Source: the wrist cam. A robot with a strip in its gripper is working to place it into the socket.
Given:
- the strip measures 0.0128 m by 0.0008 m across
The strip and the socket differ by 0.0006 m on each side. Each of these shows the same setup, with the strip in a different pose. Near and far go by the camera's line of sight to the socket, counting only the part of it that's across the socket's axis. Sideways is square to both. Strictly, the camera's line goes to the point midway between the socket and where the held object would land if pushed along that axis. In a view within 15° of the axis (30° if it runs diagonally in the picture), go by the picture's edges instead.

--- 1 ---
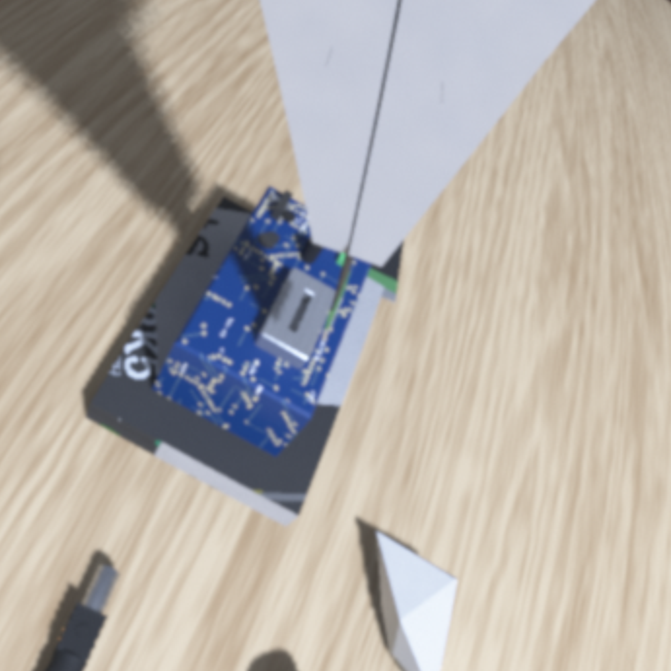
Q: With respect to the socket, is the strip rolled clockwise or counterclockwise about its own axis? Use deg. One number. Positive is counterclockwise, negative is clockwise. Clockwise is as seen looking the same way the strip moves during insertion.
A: 0
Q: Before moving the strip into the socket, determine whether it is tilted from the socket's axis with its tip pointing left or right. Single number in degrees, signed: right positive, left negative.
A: +14
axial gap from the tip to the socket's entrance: 17.7 mm

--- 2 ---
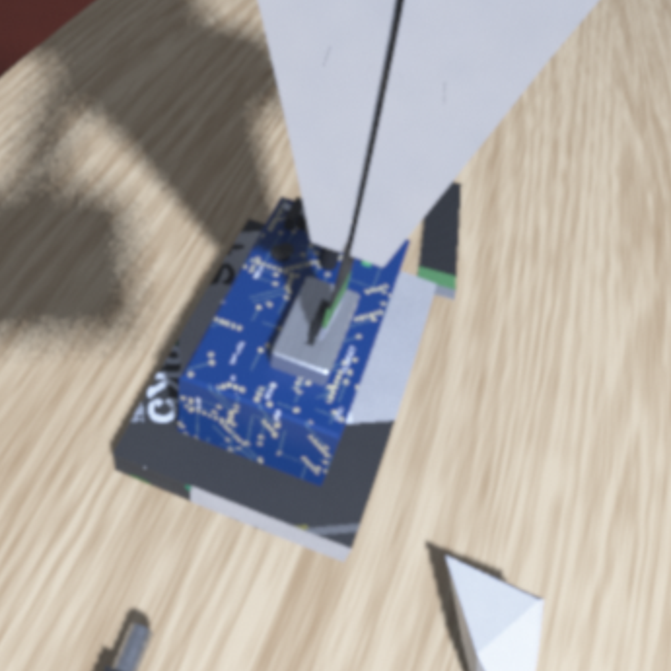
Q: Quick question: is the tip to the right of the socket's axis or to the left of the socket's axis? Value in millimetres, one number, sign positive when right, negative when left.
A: +2.8
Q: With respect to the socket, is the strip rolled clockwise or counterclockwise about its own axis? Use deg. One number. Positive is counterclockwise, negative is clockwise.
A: -4
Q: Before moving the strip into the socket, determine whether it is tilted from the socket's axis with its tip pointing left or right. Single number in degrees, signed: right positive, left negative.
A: 0
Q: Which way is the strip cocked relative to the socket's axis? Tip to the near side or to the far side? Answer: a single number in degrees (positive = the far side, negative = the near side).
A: 0
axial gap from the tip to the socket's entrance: 3.4 mm

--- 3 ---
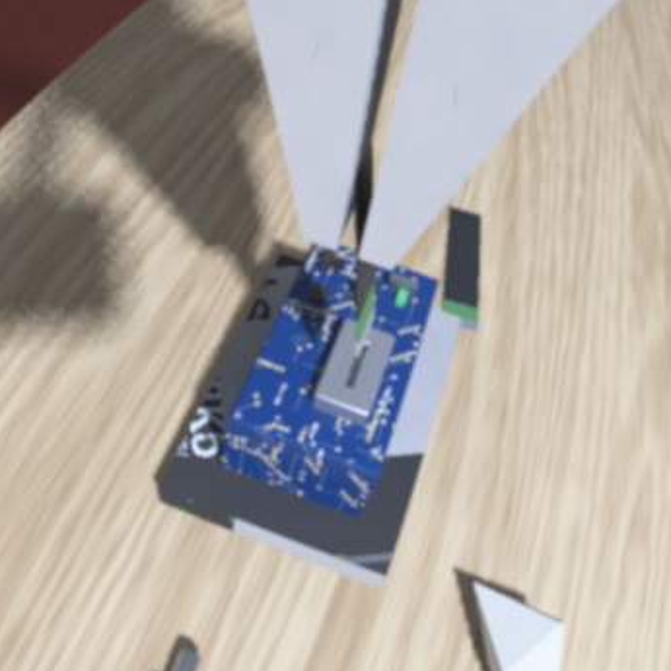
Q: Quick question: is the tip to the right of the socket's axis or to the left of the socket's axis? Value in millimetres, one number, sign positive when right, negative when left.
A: -0.3
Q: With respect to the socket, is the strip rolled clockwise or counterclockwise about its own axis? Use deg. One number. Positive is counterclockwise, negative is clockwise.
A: 0
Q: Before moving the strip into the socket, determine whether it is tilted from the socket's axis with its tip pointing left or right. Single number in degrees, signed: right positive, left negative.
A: +14
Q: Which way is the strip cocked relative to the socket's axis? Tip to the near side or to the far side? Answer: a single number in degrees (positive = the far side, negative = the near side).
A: -5
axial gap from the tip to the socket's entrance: 15.9 mm

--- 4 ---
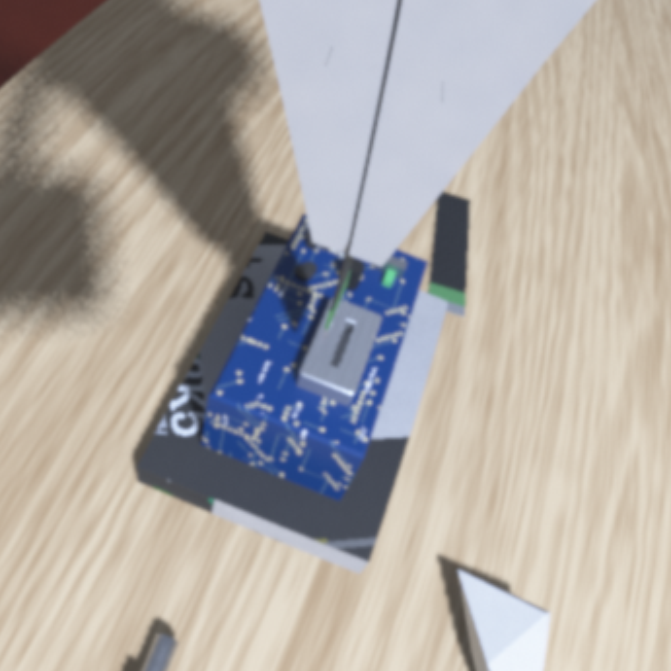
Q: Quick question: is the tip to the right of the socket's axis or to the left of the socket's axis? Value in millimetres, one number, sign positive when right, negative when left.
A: -4.0
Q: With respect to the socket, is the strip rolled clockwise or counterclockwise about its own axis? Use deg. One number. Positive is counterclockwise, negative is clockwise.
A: -1
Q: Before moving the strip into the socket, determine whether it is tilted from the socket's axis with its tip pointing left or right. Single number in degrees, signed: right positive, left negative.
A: +2
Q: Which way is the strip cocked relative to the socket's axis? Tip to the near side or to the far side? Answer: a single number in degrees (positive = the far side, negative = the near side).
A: 0
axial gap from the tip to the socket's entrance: 9.0 mm
